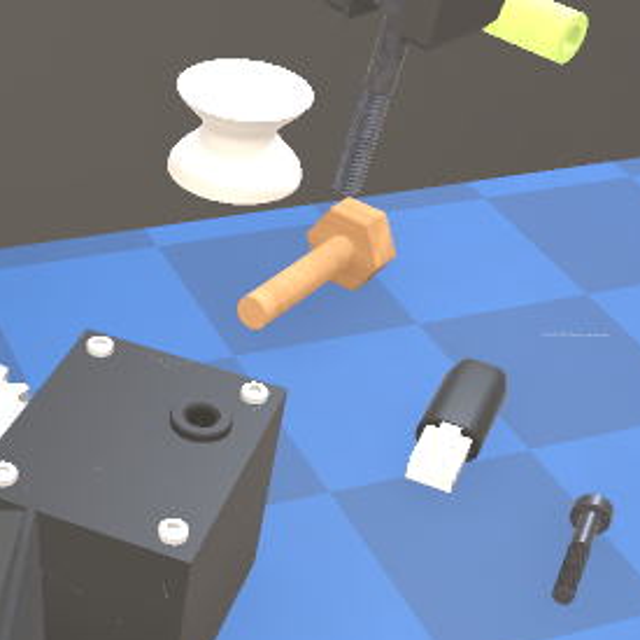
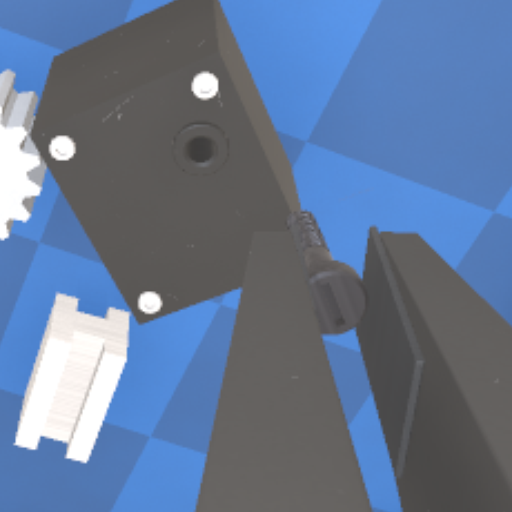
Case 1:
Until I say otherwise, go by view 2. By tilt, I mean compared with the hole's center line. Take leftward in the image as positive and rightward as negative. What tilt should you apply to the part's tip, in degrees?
-2°
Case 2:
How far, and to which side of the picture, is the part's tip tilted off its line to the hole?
2° to the left
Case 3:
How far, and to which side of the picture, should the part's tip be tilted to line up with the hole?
2° to the right
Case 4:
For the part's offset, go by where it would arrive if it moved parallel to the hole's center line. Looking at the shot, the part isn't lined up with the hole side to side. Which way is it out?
Right
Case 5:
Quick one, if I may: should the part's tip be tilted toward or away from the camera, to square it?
Toward
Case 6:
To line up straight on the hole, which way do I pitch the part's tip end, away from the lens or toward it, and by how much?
Toward the lens, 11°
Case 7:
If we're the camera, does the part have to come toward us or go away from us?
away from us
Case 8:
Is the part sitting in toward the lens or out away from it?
in
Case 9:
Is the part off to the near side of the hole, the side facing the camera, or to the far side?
near
